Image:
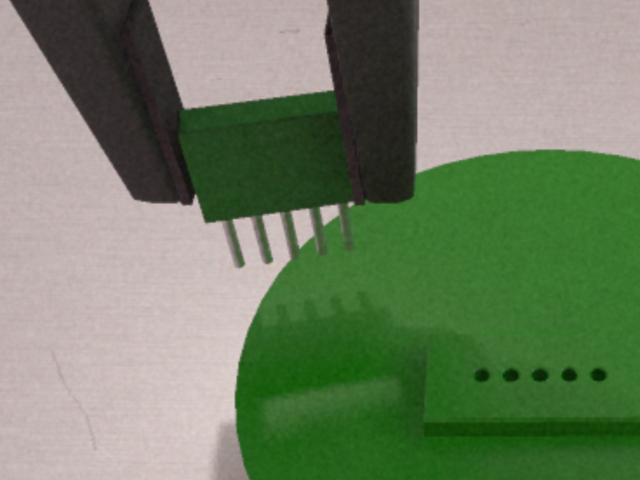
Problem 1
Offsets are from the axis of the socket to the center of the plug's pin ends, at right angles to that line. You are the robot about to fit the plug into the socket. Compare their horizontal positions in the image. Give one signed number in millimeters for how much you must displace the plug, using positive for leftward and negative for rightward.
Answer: -28.0 mm
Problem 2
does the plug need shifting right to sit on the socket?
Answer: yes
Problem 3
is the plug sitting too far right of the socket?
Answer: no
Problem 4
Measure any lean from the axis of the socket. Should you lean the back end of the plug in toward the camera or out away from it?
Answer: toward
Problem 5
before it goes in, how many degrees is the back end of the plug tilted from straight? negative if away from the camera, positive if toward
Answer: -2°
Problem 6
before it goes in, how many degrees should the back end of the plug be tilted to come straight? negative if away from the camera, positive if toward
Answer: +2°
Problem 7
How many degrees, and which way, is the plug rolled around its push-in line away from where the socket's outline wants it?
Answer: 12° counterclockwise.
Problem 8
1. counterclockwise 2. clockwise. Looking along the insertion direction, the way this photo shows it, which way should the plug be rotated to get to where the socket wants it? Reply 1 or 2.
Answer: 2
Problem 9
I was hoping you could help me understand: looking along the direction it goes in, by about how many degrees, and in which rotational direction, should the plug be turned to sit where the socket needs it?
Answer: 12° clockwise
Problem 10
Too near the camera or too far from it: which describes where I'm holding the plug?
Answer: Too far from it.
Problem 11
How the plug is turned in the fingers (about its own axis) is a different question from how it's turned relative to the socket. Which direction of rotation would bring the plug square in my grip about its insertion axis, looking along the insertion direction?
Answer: Clockwise
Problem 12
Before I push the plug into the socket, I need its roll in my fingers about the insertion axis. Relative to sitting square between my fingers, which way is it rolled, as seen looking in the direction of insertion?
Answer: Counterclockwise
